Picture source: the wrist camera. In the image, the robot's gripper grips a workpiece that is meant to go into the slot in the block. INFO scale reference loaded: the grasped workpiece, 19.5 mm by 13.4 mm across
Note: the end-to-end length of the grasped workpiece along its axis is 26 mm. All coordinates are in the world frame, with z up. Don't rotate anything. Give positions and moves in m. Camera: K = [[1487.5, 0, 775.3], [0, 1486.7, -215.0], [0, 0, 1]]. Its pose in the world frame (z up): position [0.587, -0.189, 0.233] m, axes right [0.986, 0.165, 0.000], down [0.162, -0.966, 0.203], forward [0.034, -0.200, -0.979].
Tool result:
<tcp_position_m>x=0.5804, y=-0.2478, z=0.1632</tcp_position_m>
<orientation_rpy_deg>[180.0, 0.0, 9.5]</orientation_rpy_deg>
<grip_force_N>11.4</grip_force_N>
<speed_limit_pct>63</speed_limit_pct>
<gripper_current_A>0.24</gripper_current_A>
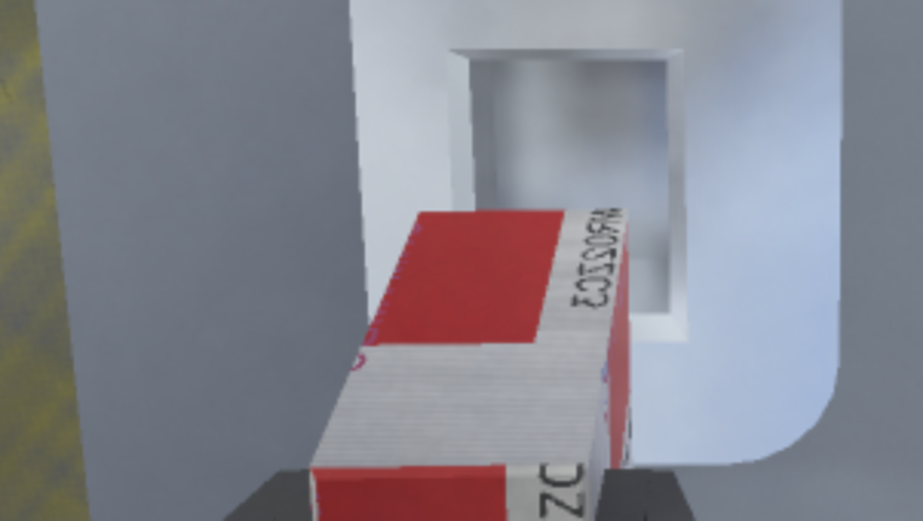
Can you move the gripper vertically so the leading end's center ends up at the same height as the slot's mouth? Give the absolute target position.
x=0.5804, y=-0.2478, z=0.1509

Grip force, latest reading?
11.4 N
